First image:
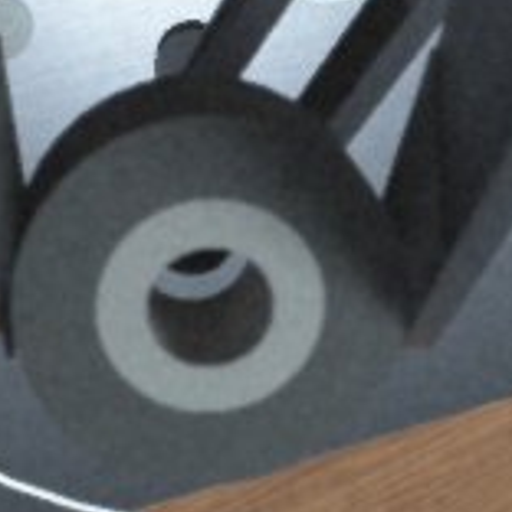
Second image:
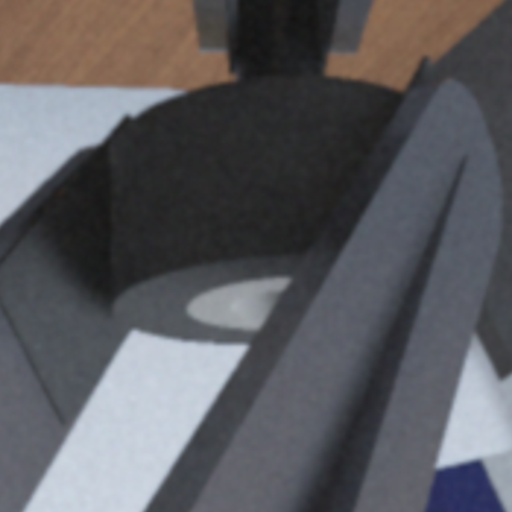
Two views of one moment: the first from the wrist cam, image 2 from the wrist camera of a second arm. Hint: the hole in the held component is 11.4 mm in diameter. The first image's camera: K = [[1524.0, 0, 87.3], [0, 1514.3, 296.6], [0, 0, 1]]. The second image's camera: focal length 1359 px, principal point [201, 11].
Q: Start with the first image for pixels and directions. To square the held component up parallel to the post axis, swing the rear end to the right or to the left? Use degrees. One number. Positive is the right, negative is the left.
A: -5.0
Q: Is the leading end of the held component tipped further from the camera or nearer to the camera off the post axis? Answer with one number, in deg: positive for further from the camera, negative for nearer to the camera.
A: -0.2
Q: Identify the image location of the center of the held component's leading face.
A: [192, 245]
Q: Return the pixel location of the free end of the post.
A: [192, 234]
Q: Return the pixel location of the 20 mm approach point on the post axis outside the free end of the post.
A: [192, 301]
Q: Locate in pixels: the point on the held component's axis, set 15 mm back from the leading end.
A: [207, 297]
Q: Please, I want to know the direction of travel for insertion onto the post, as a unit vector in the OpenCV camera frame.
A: [0.06, -0.34, 0.94]
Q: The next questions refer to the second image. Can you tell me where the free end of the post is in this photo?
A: [276, 101]
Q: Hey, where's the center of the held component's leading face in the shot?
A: [275, 139]
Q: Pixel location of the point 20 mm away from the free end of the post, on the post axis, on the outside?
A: [275, 286]
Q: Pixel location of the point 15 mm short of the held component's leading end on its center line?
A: [285, 277]
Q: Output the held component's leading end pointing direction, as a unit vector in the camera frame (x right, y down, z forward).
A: [-0.04, -0.89, 0.45]
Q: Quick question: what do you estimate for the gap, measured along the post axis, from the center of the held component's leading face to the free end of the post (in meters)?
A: 0.0043 m
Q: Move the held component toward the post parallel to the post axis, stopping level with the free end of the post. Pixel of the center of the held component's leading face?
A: [275, 101]
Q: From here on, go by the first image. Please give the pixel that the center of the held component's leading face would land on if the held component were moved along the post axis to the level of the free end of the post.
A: [192, 232]
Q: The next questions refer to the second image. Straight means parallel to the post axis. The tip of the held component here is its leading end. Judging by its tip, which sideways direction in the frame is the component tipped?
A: Left
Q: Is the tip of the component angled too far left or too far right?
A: Too far left
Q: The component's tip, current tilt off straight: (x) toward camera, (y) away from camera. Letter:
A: y
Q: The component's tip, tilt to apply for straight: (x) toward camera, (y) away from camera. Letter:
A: x
